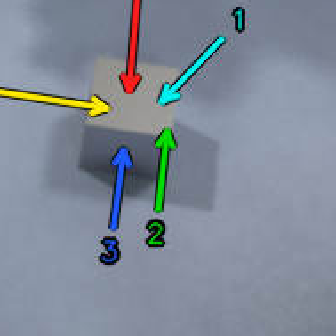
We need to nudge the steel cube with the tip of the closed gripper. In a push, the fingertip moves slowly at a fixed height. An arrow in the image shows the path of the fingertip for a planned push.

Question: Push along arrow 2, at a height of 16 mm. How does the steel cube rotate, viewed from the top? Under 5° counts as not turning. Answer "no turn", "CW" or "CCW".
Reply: CCW

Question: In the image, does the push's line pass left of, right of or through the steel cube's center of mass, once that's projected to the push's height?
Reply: Right of it

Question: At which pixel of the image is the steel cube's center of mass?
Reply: (127, 119)

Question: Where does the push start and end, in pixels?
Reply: From (158, 209) to (167, 131)
